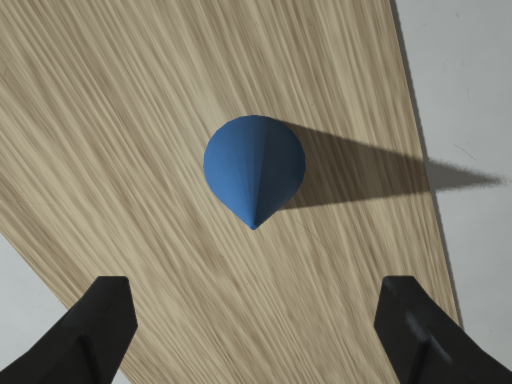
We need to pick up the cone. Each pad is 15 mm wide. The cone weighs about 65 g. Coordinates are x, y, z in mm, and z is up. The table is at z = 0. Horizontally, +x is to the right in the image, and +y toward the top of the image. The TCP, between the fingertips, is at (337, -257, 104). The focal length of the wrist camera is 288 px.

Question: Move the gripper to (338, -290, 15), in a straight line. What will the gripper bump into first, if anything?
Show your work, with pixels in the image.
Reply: Path of the gripper's tip: (255, 302) to (256, 236)
Height above the table: 104 mm to 15 mm
Nothing is in the way.
Answer: Nothing

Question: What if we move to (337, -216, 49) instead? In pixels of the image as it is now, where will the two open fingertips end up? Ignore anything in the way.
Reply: (173, 115) and (338, 115)

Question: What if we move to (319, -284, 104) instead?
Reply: (87, 373) and (302, 373)

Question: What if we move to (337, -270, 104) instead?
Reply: (141, 339) and (369, 339)
